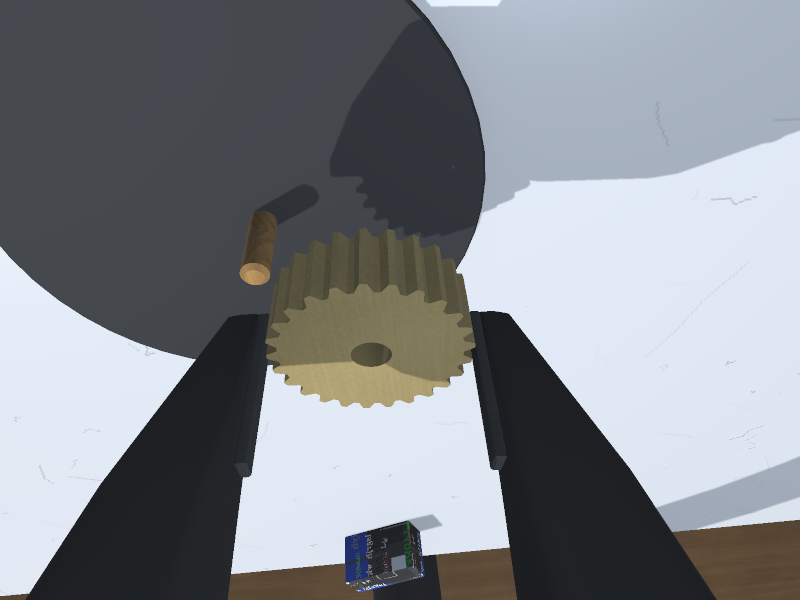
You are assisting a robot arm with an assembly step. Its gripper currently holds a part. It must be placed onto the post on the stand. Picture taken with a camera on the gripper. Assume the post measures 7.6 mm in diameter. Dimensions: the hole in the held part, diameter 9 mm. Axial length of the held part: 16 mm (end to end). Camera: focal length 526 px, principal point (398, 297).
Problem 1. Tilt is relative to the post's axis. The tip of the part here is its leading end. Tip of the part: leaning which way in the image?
Right
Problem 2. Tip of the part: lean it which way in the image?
Left
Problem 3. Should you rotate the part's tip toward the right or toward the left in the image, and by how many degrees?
Toward the left, 2°
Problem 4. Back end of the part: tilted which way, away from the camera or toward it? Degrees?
Away from the camera, 5°
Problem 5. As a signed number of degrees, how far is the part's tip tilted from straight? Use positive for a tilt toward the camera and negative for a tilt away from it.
+5°
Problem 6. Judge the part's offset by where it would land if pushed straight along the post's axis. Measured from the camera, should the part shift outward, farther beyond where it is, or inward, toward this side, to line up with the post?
Outward
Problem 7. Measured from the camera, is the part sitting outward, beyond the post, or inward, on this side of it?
Inward
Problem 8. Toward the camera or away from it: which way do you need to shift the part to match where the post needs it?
Away
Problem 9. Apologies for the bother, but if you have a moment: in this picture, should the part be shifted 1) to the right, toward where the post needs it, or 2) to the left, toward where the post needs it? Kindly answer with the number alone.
2
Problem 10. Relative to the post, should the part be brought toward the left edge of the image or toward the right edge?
It should be brought toward the left edge.
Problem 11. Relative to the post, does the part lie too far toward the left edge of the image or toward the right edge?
It lies too far toward the right edge.
